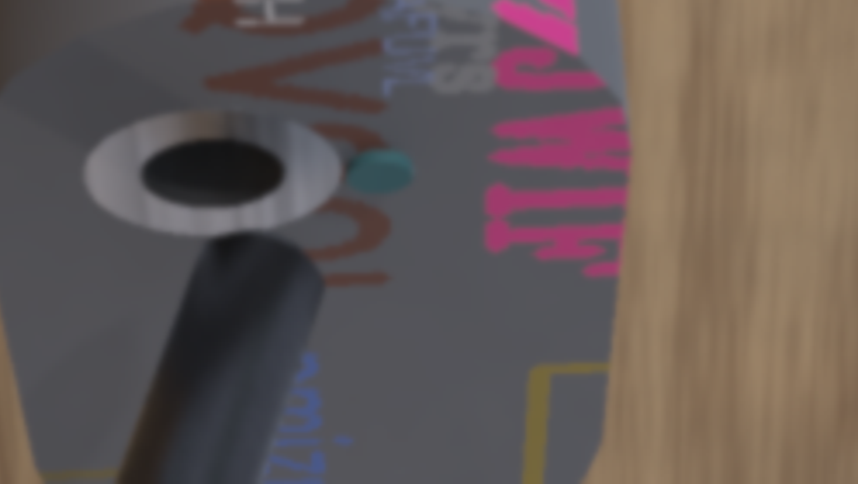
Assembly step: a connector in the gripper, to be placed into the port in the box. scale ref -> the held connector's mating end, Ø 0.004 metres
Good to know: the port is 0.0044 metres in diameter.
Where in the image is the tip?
(267, 256)

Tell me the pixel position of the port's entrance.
(213, 172)

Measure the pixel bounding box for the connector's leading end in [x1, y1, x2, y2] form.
[223, 227, 311, 285]

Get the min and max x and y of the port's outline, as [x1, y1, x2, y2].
[139, 136, 285, 208]

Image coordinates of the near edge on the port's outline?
(212, 136)

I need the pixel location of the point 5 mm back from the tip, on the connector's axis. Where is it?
(218, 396)

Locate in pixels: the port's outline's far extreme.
(213, 208)

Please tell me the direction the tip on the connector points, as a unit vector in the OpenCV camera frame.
[0.24, -0.64, 0.73]

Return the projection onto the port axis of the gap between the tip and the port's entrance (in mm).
2 mm

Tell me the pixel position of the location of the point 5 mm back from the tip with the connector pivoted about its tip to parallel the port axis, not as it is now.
(268, 413)

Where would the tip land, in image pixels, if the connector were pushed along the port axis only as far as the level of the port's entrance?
(266, 207)

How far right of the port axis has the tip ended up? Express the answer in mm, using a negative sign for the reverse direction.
2

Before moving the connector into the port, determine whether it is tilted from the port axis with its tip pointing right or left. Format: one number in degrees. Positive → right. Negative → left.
17

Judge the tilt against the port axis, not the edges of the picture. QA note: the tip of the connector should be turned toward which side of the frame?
Left

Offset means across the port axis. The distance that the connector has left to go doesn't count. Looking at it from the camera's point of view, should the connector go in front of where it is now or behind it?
front

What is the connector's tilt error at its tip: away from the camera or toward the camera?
The tip is off by 7° away from the camera.

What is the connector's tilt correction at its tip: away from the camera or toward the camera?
The tip needs 7° toward the camera.
